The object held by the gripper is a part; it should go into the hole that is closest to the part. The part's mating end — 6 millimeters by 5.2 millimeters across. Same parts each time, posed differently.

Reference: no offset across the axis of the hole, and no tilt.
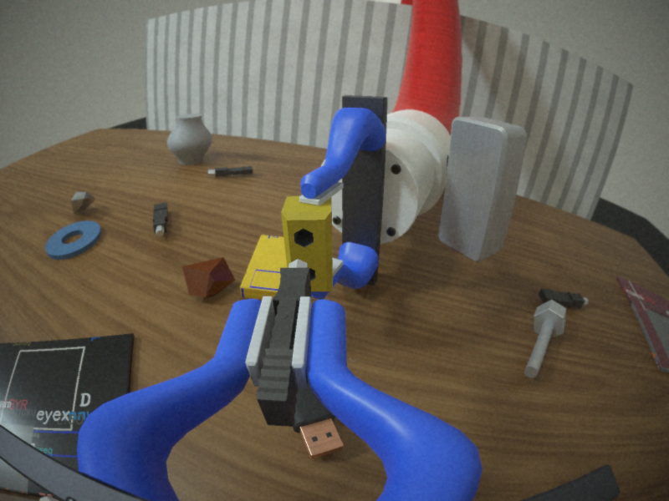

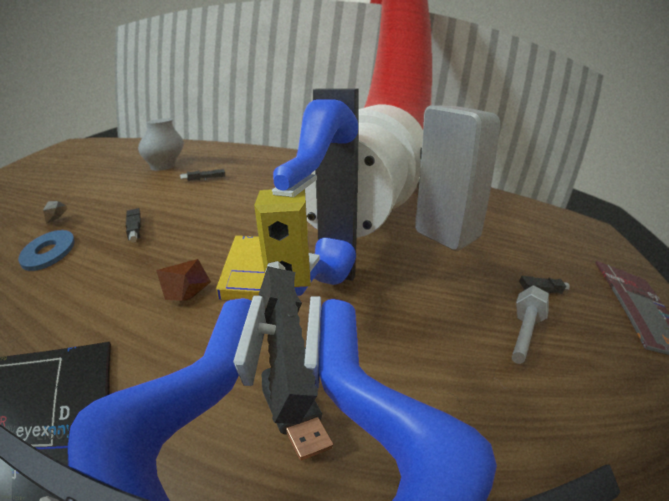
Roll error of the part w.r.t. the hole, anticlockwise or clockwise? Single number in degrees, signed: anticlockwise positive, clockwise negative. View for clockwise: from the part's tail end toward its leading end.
-23

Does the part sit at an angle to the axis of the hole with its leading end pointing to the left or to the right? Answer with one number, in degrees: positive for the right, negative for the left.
-7

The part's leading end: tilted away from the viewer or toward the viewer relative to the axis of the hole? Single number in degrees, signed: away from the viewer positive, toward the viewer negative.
2

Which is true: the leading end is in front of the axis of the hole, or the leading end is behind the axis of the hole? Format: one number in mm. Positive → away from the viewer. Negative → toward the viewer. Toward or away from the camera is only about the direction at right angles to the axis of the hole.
4.6

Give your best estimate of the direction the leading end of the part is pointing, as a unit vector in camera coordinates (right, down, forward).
[-0.22, -0.50, 0.84]
